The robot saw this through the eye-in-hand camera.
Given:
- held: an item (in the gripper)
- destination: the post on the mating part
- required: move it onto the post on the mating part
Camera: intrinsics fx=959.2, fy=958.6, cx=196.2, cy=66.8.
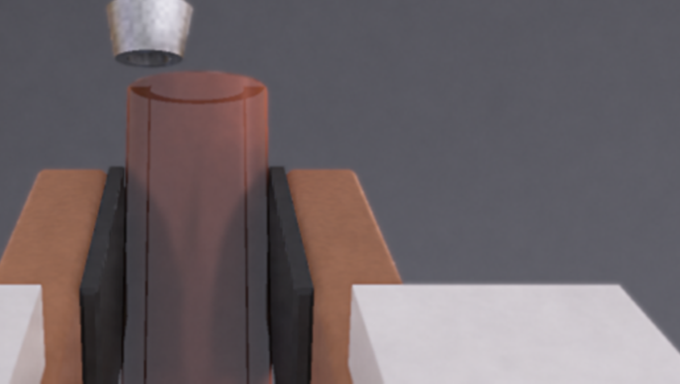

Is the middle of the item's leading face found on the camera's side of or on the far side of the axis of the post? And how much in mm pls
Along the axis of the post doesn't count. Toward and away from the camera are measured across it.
camera's side, 5 mm

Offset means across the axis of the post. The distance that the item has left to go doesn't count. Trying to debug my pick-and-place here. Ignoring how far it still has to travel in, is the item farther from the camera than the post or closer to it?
Closer

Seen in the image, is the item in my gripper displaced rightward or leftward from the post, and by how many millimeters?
Rightward, 5 mm

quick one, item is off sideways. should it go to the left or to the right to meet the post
to the left

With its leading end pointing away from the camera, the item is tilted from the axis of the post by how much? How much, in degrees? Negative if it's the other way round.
0
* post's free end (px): (148, 59)
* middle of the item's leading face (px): (197, 88)
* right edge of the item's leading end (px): (266, 89)
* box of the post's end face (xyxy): [114, 49, 182, 67]
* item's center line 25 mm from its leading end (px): (196, 327)
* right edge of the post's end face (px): (182, 59)
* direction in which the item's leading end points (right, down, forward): [0.00, -0.96, 0.27]
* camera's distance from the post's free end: 11.0 cm
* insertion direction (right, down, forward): [0.00, -0.97, 0.26]
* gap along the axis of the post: 5 mm
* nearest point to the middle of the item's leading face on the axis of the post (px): (148, 99)
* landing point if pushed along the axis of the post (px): (197, 45)
